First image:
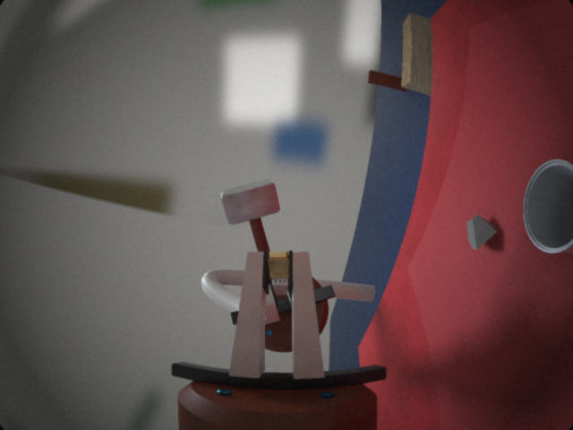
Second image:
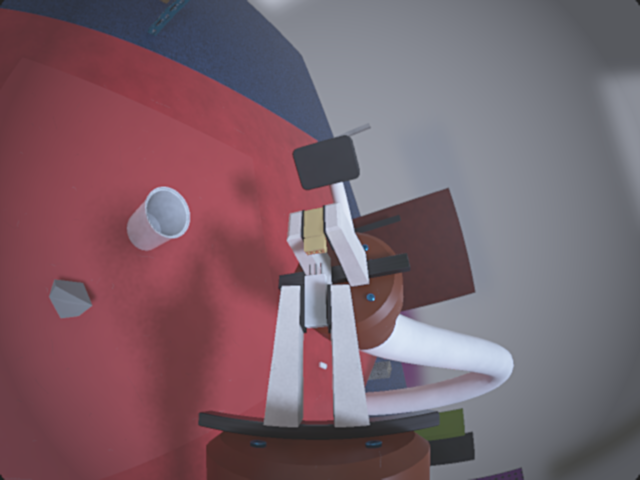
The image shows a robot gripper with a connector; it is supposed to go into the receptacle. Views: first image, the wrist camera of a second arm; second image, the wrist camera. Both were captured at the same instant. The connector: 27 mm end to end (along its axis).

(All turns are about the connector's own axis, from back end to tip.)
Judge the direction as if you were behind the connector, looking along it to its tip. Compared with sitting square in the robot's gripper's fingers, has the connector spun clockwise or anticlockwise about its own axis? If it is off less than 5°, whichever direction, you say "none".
Anticlockwise
